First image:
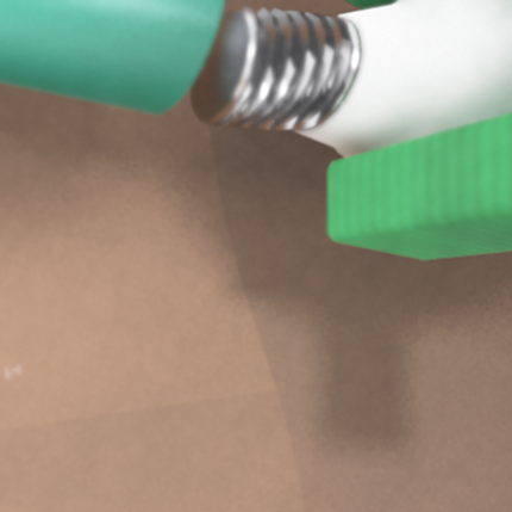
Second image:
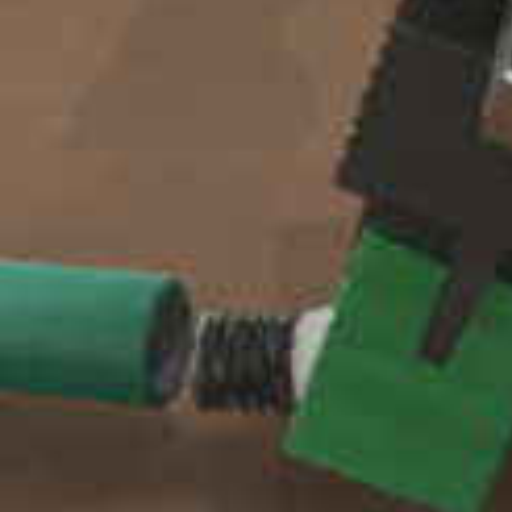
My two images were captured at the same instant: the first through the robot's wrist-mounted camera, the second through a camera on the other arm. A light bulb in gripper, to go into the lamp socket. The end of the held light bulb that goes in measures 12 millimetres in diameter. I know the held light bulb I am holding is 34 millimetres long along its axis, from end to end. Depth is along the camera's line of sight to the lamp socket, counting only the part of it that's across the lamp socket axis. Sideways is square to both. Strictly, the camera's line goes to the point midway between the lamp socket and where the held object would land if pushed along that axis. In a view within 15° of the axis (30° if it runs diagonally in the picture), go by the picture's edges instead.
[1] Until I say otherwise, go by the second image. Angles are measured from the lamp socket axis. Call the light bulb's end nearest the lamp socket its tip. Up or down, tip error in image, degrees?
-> Down 3°
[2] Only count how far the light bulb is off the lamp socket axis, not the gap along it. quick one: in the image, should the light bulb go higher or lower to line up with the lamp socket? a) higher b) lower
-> a
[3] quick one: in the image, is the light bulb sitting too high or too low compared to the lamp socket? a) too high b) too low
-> b
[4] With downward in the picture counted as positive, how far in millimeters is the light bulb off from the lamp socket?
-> +1.7 mm
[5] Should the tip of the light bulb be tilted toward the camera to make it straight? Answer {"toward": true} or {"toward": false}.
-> {"toward": false}
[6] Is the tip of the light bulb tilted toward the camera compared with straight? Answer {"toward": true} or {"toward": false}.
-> {"toward": true}
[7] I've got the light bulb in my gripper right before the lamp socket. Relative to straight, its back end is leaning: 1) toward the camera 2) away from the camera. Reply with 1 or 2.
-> 2
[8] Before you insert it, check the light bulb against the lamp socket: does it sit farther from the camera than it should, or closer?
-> Closer
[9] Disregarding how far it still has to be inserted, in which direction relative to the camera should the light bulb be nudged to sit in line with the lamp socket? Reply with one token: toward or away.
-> away
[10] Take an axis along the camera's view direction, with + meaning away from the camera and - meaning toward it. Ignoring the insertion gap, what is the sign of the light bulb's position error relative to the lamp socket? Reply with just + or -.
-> -
